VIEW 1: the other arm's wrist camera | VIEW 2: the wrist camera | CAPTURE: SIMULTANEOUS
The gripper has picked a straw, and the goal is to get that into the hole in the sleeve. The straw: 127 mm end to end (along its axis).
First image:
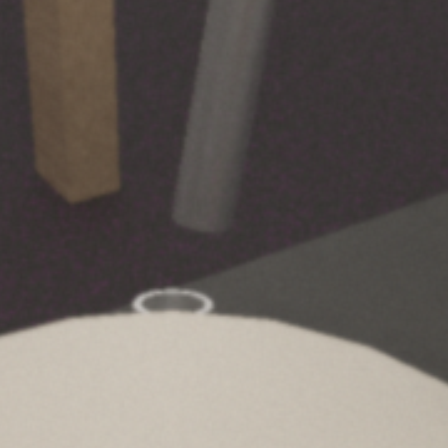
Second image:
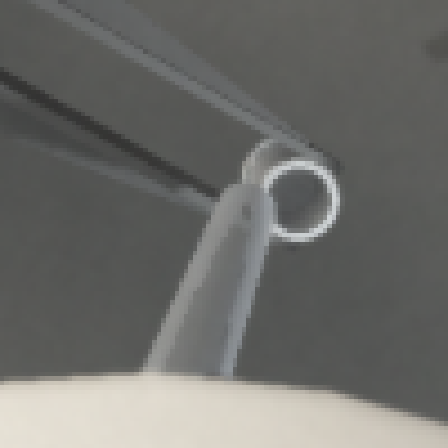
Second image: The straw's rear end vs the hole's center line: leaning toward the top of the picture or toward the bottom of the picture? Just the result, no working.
Down
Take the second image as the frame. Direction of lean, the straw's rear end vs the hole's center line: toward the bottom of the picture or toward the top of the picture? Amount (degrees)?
Down, 6 degrees
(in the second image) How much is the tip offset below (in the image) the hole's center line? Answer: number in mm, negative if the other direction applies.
-1
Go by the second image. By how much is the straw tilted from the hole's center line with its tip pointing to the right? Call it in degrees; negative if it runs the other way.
8
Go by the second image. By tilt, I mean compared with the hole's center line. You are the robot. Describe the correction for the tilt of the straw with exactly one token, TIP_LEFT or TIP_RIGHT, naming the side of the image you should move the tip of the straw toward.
TIP_LEFT
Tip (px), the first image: [201, 220]
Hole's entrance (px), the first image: [173, 303]
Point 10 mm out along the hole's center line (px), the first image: [173, 252]
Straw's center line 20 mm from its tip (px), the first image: [222, 110]
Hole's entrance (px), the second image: [298, 200]
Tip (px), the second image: [246, 211]
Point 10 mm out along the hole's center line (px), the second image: [303, 208]
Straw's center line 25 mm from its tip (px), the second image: [232, 249]
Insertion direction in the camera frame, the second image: [-0.02, -0.06, 1.00]
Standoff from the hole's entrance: 19 mm
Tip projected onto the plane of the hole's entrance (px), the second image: [240, 197]
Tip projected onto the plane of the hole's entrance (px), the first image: [199, 323]
